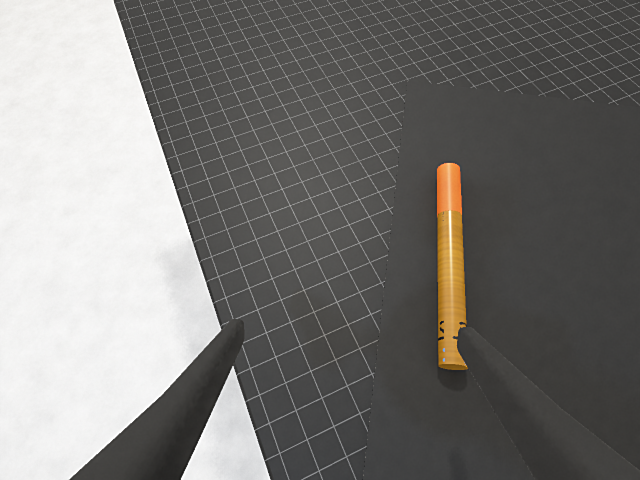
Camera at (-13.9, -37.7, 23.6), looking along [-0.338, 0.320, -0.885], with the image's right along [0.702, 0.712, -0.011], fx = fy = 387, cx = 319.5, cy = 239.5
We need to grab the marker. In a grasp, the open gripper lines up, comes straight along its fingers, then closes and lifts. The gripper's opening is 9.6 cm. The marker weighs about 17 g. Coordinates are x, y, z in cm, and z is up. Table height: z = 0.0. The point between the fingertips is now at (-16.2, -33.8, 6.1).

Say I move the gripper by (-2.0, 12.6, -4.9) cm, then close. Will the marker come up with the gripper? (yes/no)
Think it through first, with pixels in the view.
Open fingertips: (381, 200) and (522, 204)
Their height above the table: 1.2 cm
Way in: clear.
The fingers overlap it by 1.0 cm from their tips.
Width at the pads: 1.5 cm
Once gripped, the pads press on it about 15° from head-on.
Weight: about 17 g
Center of mass: (450, 255)
The pads can hold that.
Answer: yes

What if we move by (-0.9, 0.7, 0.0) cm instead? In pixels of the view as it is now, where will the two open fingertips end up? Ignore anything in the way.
(243, 306) and (450, 313)
